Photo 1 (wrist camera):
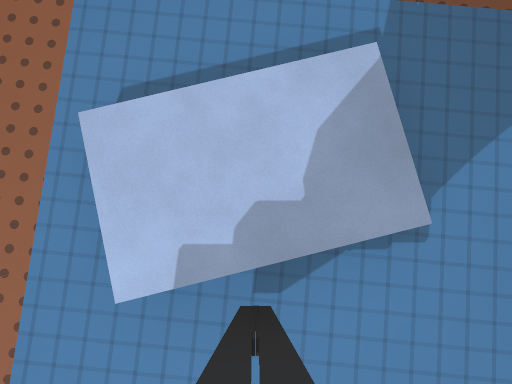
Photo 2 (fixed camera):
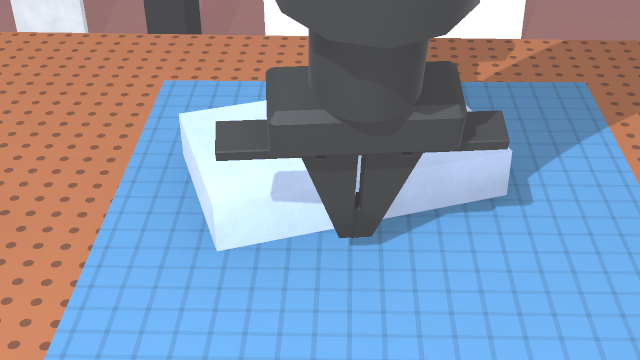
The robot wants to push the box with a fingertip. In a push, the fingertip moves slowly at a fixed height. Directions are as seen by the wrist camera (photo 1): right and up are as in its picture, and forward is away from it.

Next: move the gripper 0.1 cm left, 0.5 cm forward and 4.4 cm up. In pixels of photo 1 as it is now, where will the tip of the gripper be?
(252, 223)

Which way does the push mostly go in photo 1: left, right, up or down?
up

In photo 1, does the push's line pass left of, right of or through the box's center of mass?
Through it

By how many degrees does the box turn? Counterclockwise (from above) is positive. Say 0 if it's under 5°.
0
